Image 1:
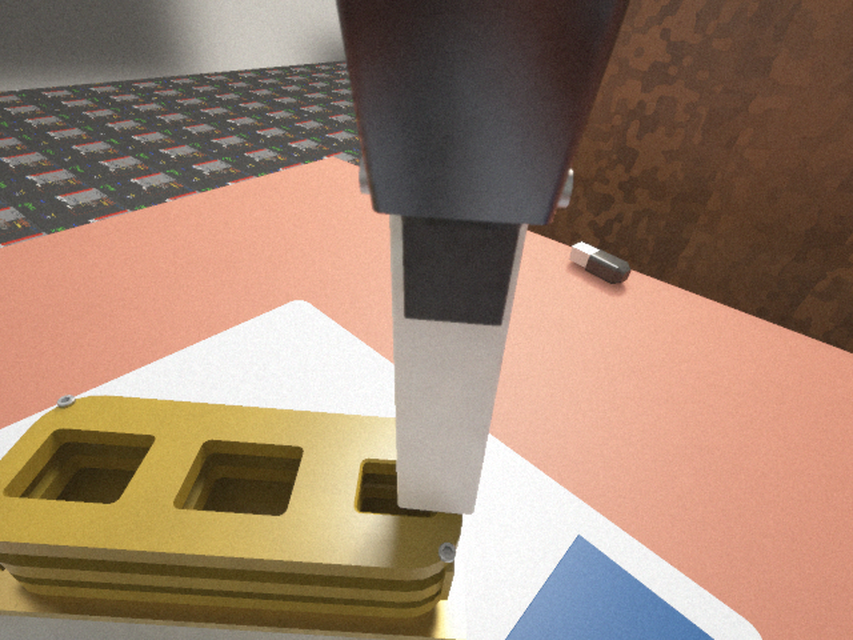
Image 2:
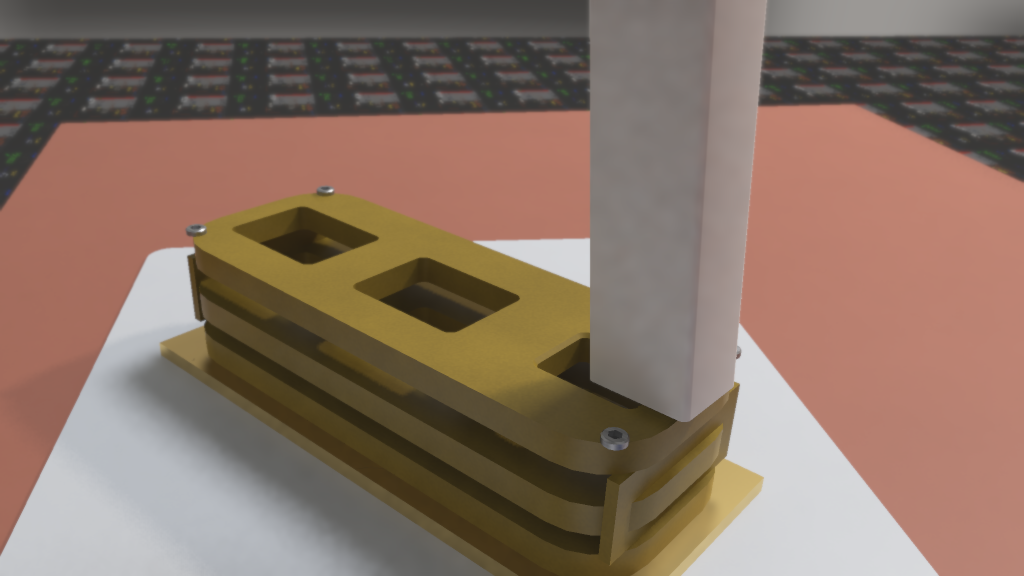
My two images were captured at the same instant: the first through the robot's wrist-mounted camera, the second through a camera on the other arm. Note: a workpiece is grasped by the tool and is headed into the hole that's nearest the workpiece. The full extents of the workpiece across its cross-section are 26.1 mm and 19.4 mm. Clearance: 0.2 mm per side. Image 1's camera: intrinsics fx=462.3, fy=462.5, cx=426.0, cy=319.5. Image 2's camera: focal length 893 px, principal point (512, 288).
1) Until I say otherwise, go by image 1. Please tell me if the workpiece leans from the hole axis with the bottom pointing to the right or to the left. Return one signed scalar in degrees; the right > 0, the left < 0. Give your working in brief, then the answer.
Bottom at (437, 484)
50 mm back along its center line: (445, 390)
If it were straight, that would be at (455, 383)
The difference has a component of 9.8 px to the left
At about 3.52 px/mm, that's 9.8 / 3.52 = 2.8 mm
Its top leans asin(2.8 / 50) = 3° that way, so its bottom points to the right
Final answer: 3

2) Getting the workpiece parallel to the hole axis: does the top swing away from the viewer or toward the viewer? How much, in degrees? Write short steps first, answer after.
If it were straight, the workpiece would be seen about 34° from end-on
It's seen about 30° from end-on
Its top leans 34 - 30 = 4° toward the viewer, so its bottom points away from the viewer
Final answer: away, 4 degrees

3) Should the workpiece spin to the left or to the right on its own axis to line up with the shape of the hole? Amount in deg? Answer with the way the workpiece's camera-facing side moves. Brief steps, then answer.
Across its bottom, its midline runs from (400, 481) to (474, 488)
Matched to the hole, that would run from (400, 483) to (474, 486)
So it's rolled about 4° to the left
Final answer: right, 4 degrees

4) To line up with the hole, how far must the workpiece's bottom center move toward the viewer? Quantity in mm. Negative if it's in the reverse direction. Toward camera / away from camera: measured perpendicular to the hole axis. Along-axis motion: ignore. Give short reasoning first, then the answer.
Image 1: bottom at (437, 484), hole at (397, 486)
Image 2: bottom at (660, 381), hole at (606, 367)
Let g be the gap along the axis, d the offset away from image 1's camera, and s the offset to the right in image 1
s ≈ 14.0 mm
In image 1 it looks 1.6 mm out along the axis: 0.54 g + 0.84 d - 0.06 s = 1.6
In image 2 it looks -1.6 mm out along the axis: 0.86 g + 0.42 d - 0.3 s = -1.6
Solving: g = 2.3 mm, d = 1.4 mm
Final answer: 1.4

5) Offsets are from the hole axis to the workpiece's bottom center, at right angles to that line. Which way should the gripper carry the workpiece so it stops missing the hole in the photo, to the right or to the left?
It should carry it to the left.

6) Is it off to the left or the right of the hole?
right
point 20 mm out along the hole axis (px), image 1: (400, 451)
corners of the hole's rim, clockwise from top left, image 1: (363, 460), (435, 465), (434, 515), (355, 510)
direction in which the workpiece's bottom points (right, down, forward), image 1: [-0.03, 0.76, 0.65]
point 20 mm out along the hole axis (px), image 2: (614, 289)
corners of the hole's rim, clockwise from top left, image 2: (533, 362), (584, 332), (678, 372), (630, 408)
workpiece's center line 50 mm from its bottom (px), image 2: (670, 163)
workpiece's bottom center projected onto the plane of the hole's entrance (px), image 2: (659, 390)
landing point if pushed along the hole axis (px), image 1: (437, 488)

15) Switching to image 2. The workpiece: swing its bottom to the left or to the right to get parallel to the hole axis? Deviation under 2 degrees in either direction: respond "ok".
left

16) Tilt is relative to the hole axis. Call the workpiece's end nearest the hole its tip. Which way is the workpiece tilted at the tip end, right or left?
Right
